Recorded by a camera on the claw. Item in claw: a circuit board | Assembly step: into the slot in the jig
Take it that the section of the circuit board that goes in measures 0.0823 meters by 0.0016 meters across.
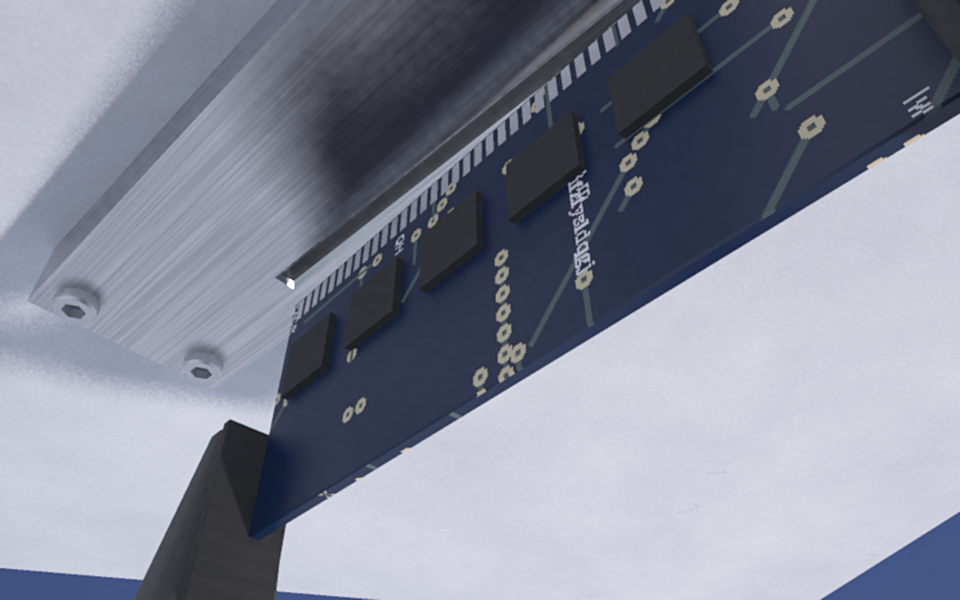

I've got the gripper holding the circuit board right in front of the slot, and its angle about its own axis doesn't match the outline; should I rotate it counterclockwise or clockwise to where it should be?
Rotate it 4° clockwise.
